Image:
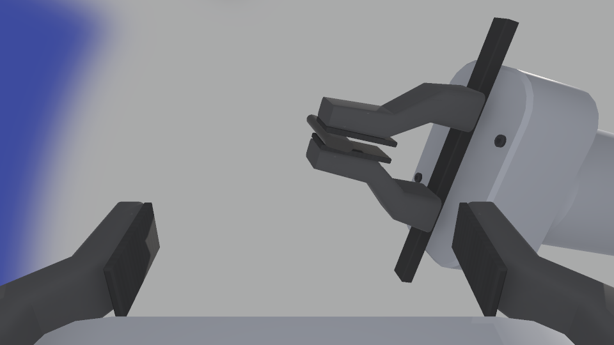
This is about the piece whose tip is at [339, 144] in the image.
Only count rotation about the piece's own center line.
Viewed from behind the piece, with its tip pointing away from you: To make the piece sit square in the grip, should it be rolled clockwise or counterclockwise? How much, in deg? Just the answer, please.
Clockwise, 4°
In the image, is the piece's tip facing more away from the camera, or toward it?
Toward
